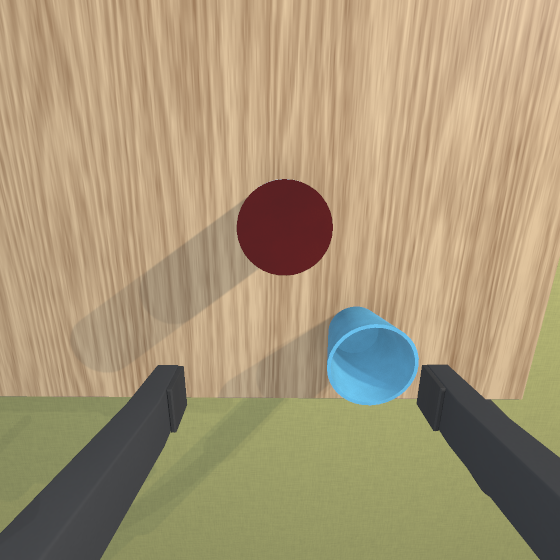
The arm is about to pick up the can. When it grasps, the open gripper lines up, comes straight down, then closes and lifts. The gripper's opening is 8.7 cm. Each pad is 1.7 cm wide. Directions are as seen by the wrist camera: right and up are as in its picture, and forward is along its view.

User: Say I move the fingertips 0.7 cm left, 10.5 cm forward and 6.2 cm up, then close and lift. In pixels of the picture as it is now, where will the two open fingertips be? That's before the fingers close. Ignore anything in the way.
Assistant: [218, 246] and [345, 246]

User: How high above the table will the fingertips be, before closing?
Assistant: 12.4 cm

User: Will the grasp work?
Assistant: No

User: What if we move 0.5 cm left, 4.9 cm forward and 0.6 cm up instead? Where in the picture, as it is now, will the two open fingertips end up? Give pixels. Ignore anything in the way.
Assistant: [201, 343] and [369, 342]

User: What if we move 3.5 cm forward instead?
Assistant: [206, 362] and [388, 361]

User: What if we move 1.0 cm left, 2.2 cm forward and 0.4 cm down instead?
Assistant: [176, 379] and [374, 378]

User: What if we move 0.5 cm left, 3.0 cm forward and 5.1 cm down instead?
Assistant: [194, 475] and [381, 473]
